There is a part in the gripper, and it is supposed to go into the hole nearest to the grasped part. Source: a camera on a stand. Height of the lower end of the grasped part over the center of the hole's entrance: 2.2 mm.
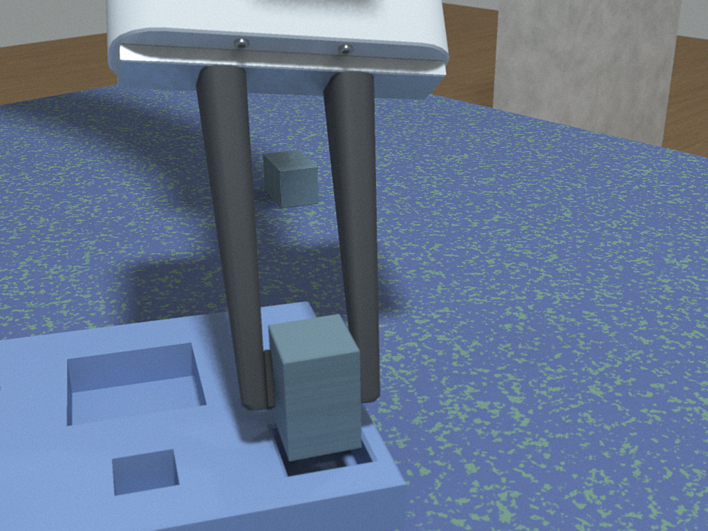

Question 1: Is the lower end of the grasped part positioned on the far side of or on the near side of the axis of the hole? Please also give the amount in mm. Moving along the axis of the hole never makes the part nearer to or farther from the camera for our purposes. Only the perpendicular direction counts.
2 mm to the far side
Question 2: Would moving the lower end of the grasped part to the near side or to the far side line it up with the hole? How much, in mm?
2 mm to the near side
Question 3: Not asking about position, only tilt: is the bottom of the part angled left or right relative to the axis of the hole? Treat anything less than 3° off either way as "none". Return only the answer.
none
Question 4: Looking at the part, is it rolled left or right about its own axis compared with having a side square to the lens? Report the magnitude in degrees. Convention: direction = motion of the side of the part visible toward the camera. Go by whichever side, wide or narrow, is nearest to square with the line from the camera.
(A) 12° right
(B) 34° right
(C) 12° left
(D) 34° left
A
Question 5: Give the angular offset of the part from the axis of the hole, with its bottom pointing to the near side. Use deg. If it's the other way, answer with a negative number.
-3
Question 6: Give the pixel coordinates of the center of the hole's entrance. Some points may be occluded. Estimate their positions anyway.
[320, 442]
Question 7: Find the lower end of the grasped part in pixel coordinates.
[316, 433]
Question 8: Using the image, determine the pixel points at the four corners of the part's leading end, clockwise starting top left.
[275, 419], [341, 408], [359, 447], [290, 461]
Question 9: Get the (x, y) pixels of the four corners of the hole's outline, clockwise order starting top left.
[270, 425], [350, 413], [373, 459], [287, 474]
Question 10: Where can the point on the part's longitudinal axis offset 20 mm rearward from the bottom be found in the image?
[314, 379]
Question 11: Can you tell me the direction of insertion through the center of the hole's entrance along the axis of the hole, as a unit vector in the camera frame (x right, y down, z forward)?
[0.00, 0.91, 0.41]
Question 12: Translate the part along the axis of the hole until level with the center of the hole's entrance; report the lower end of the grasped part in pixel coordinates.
[317, 439]
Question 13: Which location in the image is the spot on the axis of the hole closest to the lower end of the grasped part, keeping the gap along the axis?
[320, 436]
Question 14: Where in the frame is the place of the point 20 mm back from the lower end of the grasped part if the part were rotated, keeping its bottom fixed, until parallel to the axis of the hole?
[315, 377]
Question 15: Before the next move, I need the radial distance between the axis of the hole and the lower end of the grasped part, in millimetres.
2
